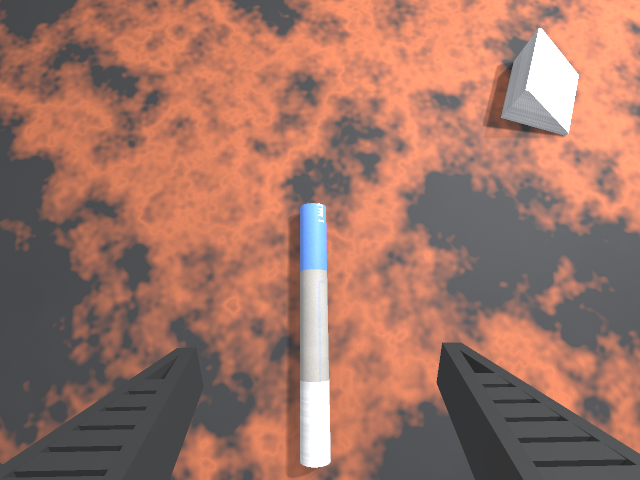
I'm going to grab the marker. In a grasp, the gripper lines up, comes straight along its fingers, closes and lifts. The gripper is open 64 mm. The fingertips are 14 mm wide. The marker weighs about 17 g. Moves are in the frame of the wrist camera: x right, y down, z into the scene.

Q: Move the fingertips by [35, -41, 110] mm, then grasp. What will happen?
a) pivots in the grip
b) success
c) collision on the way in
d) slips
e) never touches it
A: c

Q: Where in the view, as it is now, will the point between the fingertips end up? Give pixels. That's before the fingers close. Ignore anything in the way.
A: [379, 227]

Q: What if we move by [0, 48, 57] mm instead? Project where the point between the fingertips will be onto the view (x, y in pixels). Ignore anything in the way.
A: [319, 426]

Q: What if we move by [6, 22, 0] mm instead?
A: [343, 449]

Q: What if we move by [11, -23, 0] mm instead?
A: [361, 280]

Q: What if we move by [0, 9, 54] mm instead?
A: [319, 340]
